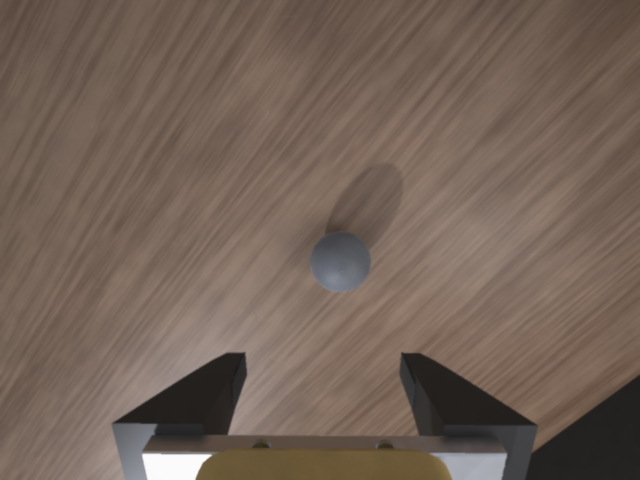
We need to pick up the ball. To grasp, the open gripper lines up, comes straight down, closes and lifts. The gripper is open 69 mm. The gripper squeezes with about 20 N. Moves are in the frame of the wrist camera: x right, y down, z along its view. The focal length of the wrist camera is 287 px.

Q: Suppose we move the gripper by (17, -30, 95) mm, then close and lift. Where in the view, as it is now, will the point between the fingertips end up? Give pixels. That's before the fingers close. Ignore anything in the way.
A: (343, 272)

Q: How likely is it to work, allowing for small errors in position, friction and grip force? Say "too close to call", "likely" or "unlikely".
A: unlikely

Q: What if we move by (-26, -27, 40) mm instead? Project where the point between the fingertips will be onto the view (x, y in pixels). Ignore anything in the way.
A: (278, 288)

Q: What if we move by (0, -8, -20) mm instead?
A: (323, 364)
